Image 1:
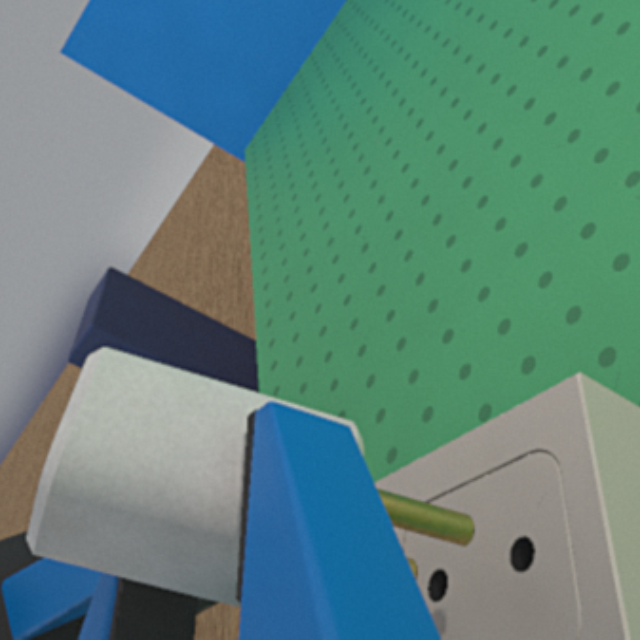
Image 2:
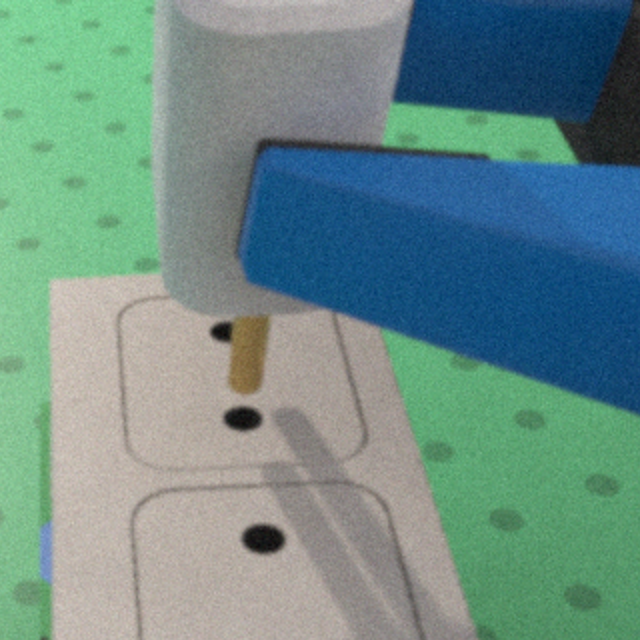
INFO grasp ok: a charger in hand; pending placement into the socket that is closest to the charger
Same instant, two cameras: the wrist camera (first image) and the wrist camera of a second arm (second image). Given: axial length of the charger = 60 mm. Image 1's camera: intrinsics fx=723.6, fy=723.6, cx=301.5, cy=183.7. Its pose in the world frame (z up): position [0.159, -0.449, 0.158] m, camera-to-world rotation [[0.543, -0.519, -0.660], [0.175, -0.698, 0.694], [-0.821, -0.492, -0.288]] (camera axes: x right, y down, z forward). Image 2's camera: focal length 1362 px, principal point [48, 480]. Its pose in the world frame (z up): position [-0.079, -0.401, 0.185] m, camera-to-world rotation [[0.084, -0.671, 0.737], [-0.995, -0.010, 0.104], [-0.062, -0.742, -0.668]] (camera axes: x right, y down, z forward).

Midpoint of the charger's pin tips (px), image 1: [439, 553]
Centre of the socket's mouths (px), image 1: [477, 570]
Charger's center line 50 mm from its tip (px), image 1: [128, 467]
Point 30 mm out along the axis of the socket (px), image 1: [324, 501]
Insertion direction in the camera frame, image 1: [0.82, 0.49, 0.29]
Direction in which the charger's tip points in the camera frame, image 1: [0.94, 0.32, 0.14]
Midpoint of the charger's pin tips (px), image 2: [237, 325]
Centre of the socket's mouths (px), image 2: [235, 373]
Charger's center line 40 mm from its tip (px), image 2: [263, 81]
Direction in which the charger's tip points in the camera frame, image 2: [0.05, 0.55, 0.83]
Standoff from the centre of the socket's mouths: 7.9 mm
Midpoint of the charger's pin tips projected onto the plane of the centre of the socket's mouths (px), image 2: [235, 373]
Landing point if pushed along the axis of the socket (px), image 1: [478, 571]
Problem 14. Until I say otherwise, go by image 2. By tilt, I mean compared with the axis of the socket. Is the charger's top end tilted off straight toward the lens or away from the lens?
Toward the lens, 14 degrees.
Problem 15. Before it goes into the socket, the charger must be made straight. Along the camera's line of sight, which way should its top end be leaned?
Away from the camera
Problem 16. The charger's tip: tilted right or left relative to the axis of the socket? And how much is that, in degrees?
Left, 2°
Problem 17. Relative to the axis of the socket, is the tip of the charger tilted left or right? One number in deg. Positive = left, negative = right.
2
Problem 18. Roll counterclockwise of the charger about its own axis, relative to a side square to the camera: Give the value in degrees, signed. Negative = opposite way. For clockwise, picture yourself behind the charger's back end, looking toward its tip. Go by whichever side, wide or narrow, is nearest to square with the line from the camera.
10
